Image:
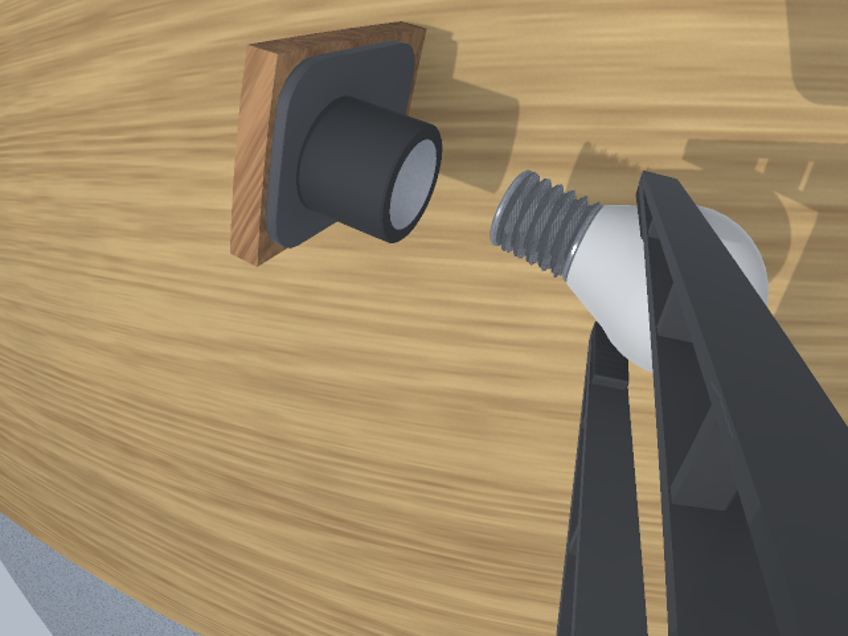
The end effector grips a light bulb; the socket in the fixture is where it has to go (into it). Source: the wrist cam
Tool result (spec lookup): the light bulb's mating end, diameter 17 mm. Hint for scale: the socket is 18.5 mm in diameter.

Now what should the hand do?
Swing the light bulb's back end 6° up in the image and 2° away from the camera, pivoting on its leading end. Move the light bulb 2.5 mm down in the image and 5.6 mm toward the camera. Then slide it straight in.
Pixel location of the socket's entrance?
x=414, y=184
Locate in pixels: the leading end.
x=510, y=206
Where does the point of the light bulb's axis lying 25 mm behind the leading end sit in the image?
x=624, y=263
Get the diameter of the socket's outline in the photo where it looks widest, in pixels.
95 px
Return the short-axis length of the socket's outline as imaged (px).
35 px
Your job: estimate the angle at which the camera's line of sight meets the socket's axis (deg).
68°
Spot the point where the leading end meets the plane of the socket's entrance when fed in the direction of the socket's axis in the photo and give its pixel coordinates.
x=427, y=176
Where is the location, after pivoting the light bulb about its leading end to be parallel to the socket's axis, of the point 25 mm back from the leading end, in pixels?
x=630, y=250
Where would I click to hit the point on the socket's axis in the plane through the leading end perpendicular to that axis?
x=499, y=216
